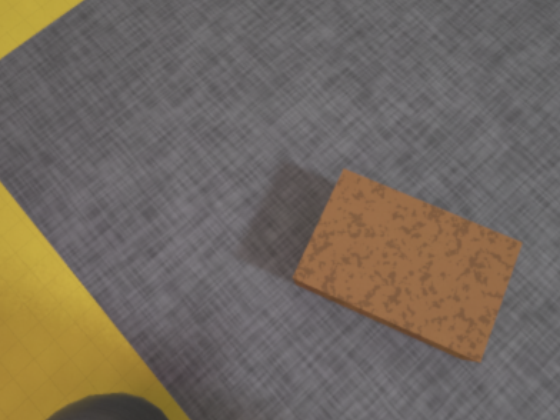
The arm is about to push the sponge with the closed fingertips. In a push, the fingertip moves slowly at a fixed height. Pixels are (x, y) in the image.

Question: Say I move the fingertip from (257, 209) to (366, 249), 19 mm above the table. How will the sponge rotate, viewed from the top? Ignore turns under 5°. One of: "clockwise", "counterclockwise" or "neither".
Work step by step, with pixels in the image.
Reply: In the image, it goes mostly right.
The center of mass is at (402, 264).
The push's line passes through the center of mass.
Pushing right, through the center of mass, slides it with almost no turn.
Answer: neither
